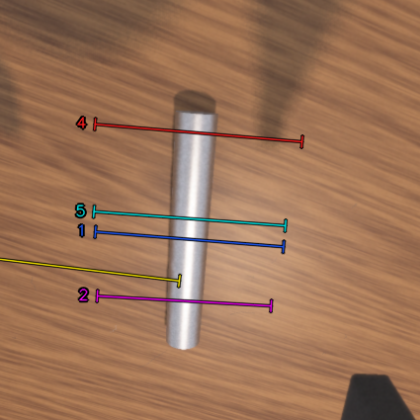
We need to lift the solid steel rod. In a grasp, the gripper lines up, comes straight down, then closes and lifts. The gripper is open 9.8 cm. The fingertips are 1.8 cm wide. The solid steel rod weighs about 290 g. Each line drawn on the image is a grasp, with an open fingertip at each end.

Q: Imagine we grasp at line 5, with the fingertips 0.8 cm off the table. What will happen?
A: It's held firmly, and lifts cleanly.
